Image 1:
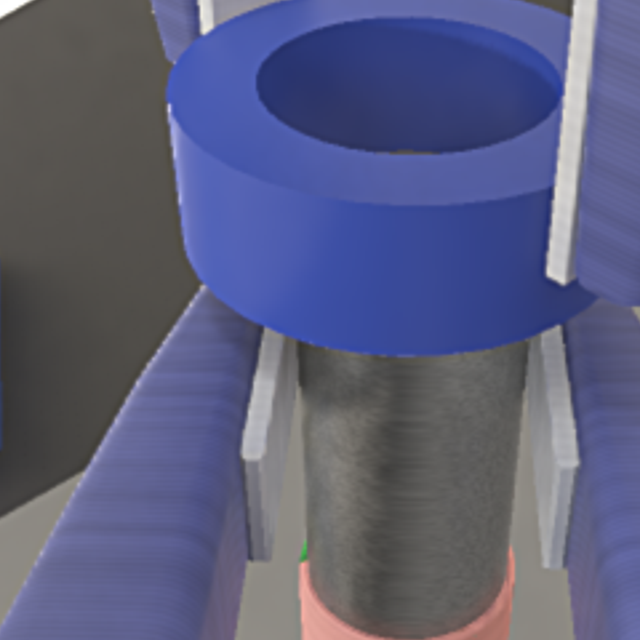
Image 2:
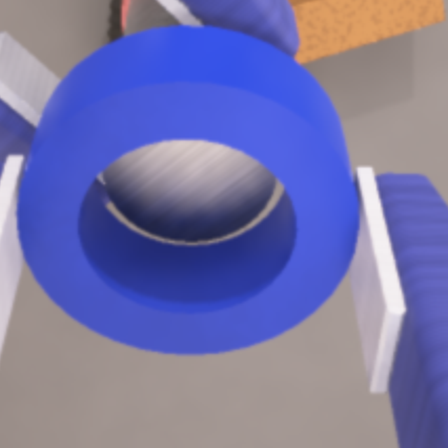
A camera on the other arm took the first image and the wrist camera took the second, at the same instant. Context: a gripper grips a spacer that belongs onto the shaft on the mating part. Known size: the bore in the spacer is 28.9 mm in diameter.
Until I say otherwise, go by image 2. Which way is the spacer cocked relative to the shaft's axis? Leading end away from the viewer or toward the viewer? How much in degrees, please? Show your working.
If it were straight, the spacer would be seen about 34° from end-on
It's seen about 34° from end-on
Its tail end leans 34 - 34 = 0°
Answer: 0°
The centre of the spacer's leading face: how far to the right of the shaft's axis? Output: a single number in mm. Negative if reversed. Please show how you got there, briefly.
Leading end at [189, 166], shaft at [189, 173]
Gap along the axis ≈ 0.2 mm
Pushed straight on, it lands at [189, 165]
Its miss has a component of 0.4 px to the left
Scale that way ≈ 6.88 px/mm
Offset = 0.4 / 6.88 = 0.1 mm
Answer: -0.1
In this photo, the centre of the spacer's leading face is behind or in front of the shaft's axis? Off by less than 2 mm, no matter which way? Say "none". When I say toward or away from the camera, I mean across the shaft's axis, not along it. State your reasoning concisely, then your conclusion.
Image 2: leading end at [189, 166], shaft at [189, 173]
Image 1: leading end at [407, 220], shaft at [416, 217]
Let g be the gap along the axis, d the offset away from image 2's camera, and s the offset to the right in image 2
s ≈ -0.1 mm
In image 2 it looks -1.0 mm out along the axis: 0.56 g + 0.83 d = -1.0
In image 1 it looks -0.4 mm out along the axis: 0.85 g + 0.38 d + 0.37 s = -0.4
Solving: g = 0.2 mm, d = -1.3 mm
Answer: none
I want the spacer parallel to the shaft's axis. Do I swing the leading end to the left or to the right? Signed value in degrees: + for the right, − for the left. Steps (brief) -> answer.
Leading end at [189, 166]
10 mm back along its center line: [188, 207]
If it were straight, that would be at [188, 207]
The difference has a component of 0.0 px to the right
At about 7.33 px/mm, that's 0.0 / 7.33 = 0.0 mm
Its tail end leans asin(0.0 / 10) = 0° that way
Answer: 0
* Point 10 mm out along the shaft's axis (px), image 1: [418, 130]
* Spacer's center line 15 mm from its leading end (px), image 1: [409, 86]
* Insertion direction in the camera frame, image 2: [0.03, -0.59, 0.81]
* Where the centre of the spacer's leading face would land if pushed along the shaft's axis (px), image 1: [407, 222]
